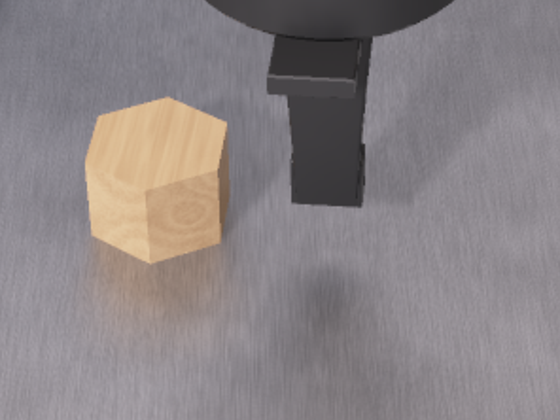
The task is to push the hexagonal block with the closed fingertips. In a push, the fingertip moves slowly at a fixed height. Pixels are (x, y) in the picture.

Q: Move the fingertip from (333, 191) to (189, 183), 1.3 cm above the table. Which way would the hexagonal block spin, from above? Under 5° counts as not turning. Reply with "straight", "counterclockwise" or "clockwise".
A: straight

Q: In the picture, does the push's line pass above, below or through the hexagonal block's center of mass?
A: Through it
